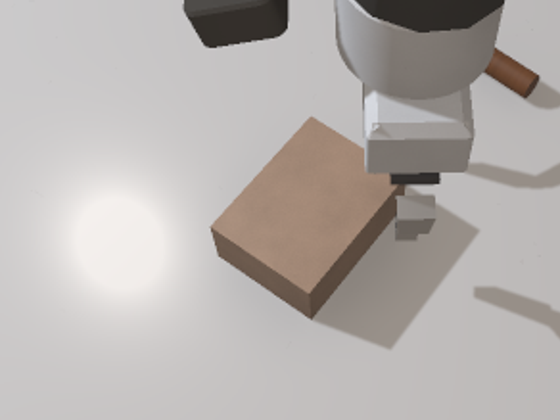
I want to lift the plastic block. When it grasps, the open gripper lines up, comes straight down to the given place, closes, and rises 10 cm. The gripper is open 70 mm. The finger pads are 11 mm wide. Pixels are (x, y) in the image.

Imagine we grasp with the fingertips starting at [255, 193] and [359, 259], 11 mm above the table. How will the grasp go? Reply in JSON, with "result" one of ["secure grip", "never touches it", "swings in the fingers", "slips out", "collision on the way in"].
{"result": "secure grip"}
